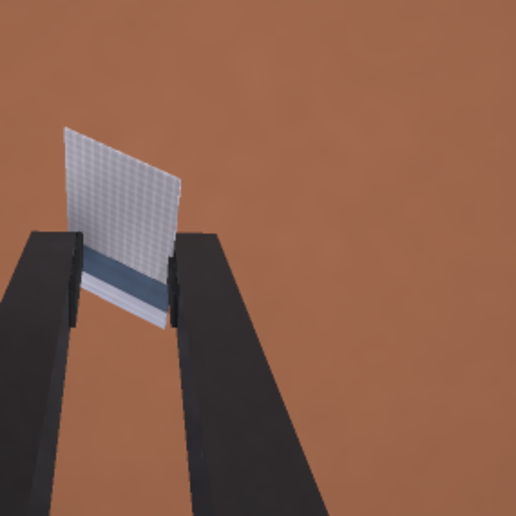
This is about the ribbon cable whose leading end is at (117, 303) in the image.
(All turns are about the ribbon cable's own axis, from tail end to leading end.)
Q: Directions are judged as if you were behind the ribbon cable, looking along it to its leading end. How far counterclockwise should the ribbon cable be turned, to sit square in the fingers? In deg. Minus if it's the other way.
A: 31

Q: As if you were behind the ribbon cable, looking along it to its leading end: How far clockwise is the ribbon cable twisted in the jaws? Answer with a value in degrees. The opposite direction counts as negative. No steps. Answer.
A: 31

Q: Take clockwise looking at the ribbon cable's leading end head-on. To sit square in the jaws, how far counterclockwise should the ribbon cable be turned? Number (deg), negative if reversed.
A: -31
